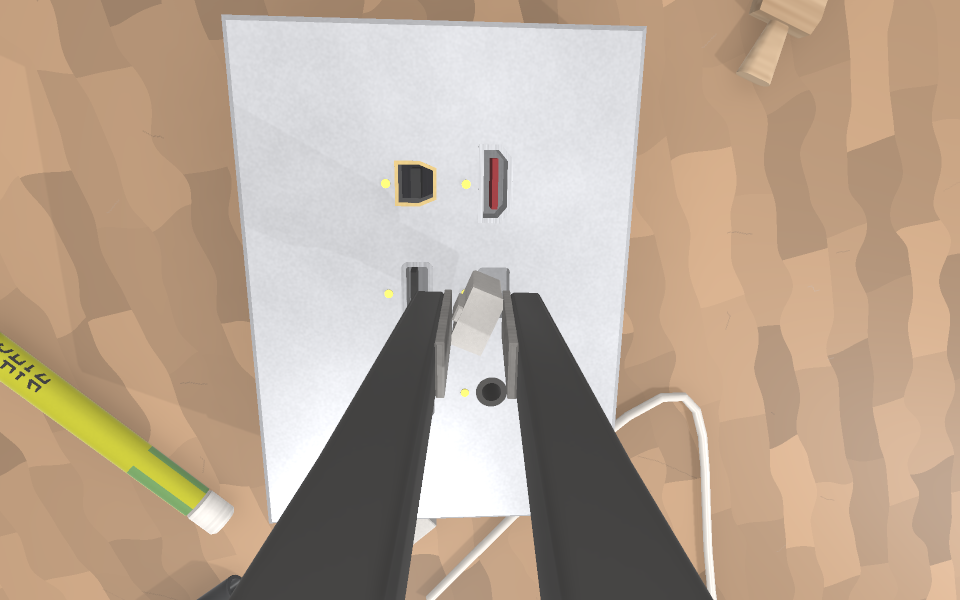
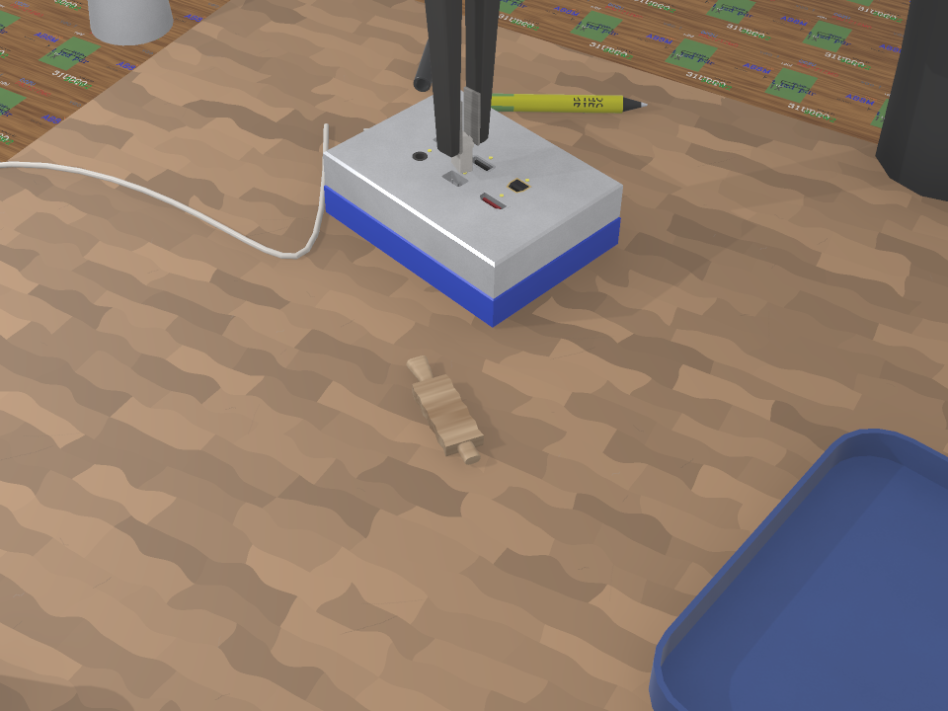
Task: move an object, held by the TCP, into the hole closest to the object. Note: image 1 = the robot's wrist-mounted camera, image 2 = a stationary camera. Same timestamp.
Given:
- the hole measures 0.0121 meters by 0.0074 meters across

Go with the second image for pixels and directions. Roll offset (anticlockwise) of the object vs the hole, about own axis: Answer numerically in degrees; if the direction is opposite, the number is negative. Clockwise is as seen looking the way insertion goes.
-22.6
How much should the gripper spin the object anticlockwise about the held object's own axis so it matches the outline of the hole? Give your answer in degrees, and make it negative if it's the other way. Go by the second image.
+22.6
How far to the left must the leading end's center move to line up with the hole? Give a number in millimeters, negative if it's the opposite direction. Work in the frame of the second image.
+3.1
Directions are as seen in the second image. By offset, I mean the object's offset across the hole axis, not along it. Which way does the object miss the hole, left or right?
right
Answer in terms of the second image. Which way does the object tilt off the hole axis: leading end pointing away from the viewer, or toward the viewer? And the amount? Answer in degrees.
5.5° toward
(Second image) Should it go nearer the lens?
Yes
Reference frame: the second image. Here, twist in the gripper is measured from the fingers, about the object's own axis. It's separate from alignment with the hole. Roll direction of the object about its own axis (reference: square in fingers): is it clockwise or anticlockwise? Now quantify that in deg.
22.6° clockwise
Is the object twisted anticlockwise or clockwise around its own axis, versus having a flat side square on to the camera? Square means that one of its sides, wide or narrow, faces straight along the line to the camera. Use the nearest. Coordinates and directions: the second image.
Anticlockwise
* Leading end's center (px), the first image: (477, 297)
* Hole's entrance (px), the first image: (493, 293)
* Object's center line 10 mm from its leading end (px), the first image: (477, 312)
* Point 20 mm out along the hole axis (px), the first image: (502, 317)
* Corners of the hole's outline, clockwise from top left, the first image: (477, 267), (509, 267), (508, 318), (477, 318)
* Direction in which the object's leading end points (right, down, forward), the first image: [0.00, -0.33, 0.95]
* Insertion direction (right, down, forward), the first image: [-0.06, -0.26, 0.96]
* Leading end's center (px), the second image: (461, 166)
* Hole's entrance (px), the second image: (455, 178)
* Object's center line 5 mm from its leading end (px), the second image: (461, 157)
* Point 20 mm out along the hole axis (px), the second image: (455, 144)
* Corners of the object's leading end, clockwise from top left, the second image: (451, 162), (463, 160), (472, 171), (459, 174)
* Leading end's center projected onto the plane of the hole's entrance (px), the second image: (461, 175)
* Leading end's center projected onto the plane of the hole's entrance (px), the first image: (476, 291)
